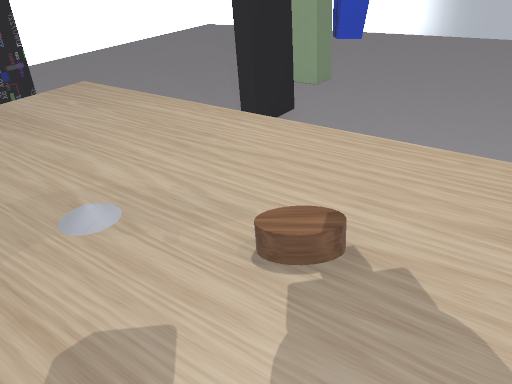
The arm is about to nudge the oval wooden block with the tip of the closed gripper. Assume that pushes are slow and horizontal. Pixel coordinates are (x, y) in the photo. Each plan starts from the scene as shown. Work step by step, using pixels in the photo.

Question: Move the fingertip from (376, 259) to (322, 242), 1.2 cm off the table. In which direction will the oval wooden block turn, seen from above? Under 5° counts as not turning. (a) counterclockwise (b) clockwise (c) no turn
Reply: Center of mass: (300, 234)
The line of the push goes through the center of mass.
That leaves almost no lever to turn it.
Answer: c

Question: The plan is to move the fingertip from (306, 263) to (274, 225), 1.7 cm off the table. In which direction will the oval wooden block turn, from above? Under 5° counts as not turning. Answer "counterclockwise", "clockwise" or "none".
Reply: Center of mass: (300, 234)
Looking along the push, its line passes 1.4 cm left of the center of mass.
Pushing on the left turns it clockwise.
Answer: clockwise

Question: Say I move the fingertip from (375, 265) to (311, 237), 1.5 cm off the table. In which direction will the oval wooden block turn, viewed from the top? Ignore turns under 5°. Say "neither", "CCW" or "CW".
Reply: Center of mass: (300, 234)
The line of the push goes through the center of mass.
That leaves almost no lever to turn it.
Answer: neither
